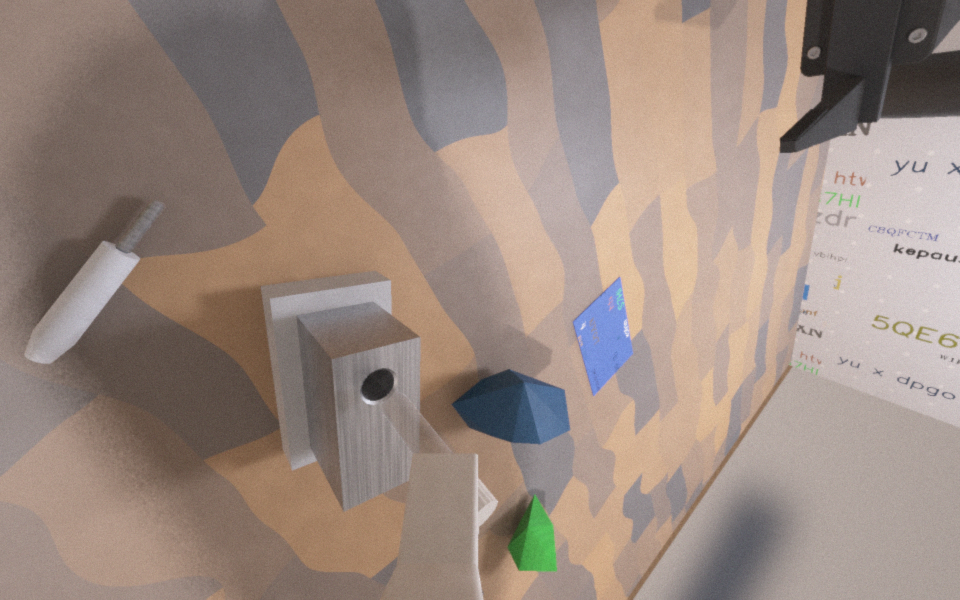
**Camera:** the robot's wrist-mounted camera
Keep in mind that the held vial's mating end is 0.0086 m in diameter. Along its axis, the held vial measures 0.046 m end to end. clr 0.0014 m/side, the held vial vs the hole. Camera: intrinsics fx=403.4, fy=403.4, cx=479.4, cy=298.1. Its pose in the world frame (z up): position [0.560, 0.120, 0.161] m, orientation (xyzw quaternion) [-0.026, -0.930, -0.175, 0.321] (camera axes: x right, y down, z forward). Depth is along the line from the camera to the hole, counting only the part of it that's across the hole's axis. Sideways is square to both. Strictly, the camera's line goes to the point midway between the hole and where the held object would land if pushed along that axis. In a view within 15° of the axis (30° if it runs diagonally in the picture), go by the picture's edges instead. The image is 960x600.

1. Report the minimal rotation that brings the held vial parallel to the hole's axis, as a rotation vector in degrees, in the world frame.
[14, 5, 0]
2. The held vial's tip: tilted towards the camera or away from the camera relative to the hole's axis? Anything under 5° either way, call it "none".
Towards
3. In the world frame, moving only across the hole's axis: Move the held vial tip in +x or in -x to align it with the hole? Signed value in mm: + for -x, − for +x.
0.0
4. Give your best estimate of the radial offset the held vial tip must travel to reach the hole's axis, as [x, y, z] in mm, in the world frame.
[0.0, 0.0, 0.0]
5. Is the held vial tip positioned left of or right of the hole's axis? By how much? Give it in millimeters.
0.0 mm
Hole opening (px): (379, 386)
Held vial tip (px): (388, 397)
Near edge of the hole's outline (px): (370, 376)
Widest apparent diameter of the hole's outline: 37 px
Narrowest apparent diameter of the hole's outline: 27 px
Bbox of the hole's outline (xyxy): [362, 370, 395, 402]
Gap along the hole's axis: 7.0 mm
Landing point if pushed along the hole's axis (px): (379, 386)
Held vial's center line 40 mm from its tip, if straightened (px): (461, 477)
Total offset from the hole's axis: 0.0 mm
